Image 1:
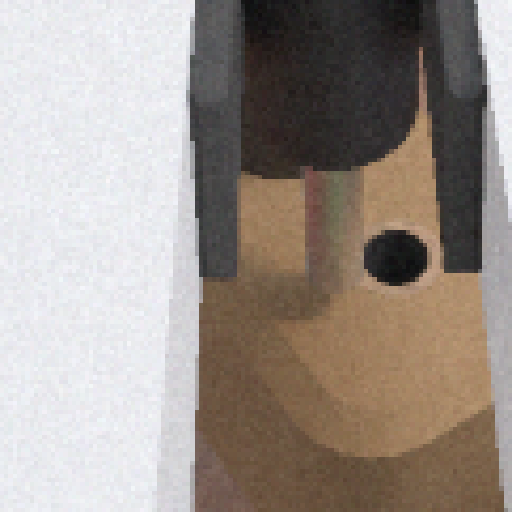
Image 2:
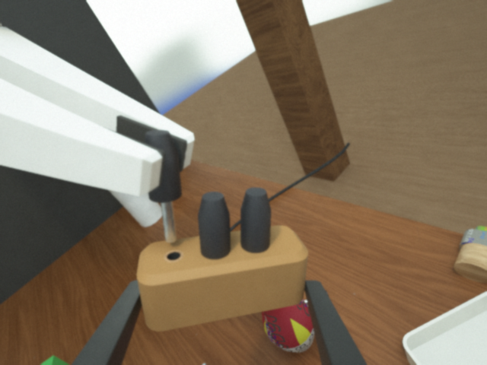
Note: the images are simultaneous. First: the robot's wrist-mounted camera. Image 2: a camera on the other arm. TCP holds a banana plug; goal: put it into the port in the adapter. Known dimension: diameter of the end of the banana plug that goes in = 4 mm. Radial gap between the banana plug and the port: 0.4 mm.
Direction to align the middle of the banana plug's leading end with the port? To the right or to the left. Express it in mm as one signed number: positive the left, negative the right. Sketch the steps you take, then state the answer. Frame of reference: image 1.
Tip at (335, 275), port at (395, 257)
Gap along the axis ≈ 2.7 mm
Pushed straight in, it lands at (335, 298)
Its miss has a component of 60.2 px to the left
Scale that way ≈ 14.44 px/mm
Offset = 60.2 / 14.44 = 4.2 mm
Answer: -4.2
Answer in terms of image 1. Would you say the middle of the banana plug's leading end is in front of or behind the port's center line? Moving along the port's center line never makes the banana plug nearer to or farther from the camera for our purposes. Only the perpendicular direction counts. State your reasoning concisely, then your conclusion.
Image 1: tip at (335, 275), port at (395, 257)
Image 2: tip at (171, 240), port at (173, 256)
Let g be the gap along the axis, d the offset away from image 1's camera, and s the offset to the right in image 1
s ≈ -4.2 mm
In image 1 it looks -1.2 mm out along the axis: 0.59 g + 0.81 d + 0.02 s = -1.2
In image 2 it looks 5.4 mm out along the axis: 0.8 g - 0.37 d - 0.48 s = 5.4
Solving: g = 2.7 mm, d = -3.3 mm
Answer: in front
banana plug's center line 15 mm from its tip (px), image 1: (333, 133)
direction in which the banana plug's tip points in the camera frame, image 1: [0.00, 0.71, 0.70]
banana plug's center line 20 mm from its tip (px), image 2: (165, 189)
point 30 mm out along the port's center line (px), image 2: (163, 175)
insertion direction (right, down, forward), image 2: [0.01, 0.92, 0.40]
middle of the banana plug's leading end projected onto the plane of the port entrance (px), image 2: (172, 247)
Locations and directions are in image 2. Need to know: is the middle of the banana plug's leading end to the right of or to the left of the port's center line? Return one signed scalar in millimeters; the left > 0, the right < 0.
0.2
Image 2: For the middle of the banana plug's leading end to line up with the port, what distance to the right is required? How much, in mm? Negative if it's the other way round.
0.2
